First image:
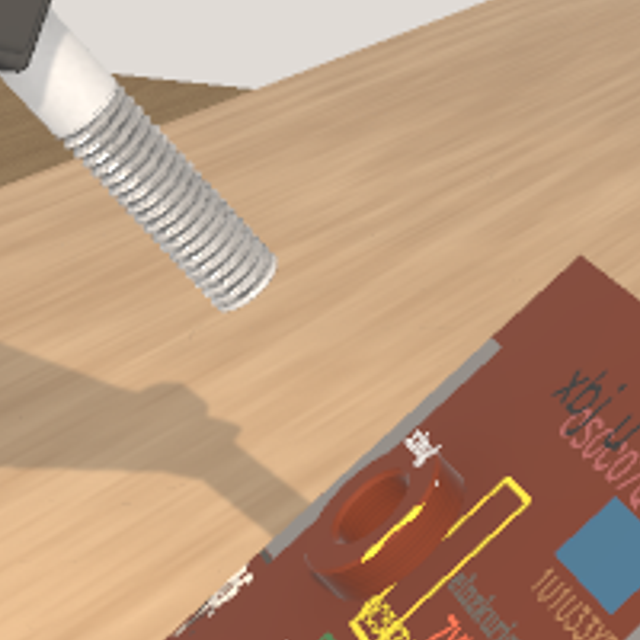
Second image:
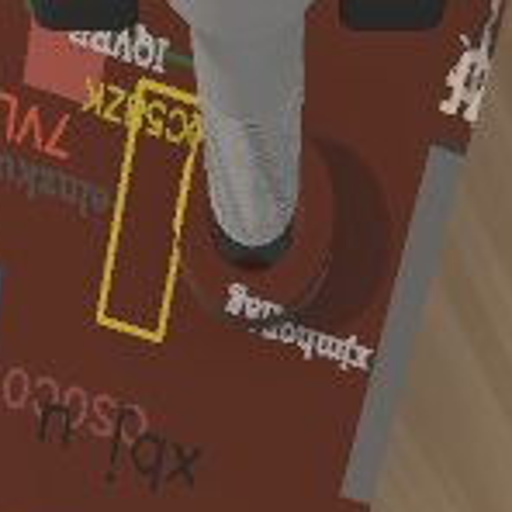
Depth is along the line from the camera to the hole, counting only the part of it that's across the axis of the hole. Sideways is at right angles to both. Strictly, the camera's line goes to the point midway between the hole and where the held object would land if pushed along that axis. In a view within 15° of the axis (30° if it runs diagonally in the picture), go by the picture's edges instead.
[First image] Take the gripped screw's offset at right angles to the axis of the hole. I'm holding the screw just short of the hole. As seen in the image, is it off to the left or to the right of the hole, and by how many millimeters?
To the right, 6.5 mm

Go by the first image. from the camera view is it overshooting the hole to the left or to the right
to the right

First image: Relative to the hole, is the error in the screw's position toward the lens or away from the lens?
Away from the lens

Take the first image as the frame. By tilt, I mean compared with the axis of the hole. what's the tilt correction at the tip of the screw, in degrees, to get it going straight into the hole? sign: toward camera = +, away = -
+2°

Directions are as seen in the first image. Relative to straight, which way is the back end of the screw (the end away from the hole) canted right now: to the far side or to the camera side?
Camera side
